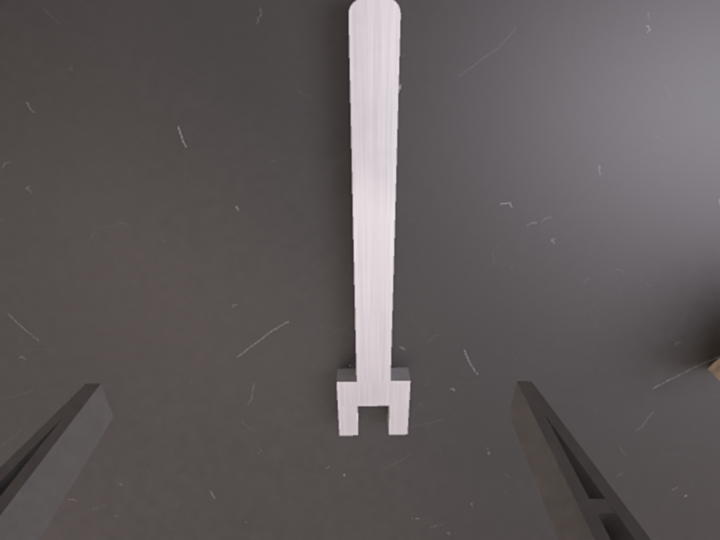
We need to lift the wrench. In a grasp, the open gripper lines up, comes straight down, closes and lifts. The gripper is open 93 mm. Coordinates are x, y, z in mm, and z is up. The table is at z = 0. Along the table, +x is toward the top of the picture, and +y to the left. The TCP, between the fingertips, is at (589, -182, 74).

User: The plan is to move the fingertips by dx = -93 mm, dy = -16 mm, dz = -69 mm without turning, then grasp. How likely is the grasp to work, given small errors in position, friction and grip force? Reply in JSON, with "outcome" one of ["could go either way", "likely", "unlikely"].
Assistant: {"outcome": "could go either way"}

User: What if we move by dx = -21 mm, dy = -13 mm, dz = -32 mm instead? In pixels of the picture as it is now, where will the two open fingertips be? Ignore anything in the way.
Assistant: (218, 371) and (509, 370)

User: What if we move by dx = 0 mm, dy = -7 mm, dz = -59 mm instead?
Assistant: (213, 273) and (478, 273)

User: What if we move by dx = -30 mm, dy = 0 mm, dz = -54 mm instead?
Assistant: (203, 352) and (452, 350)
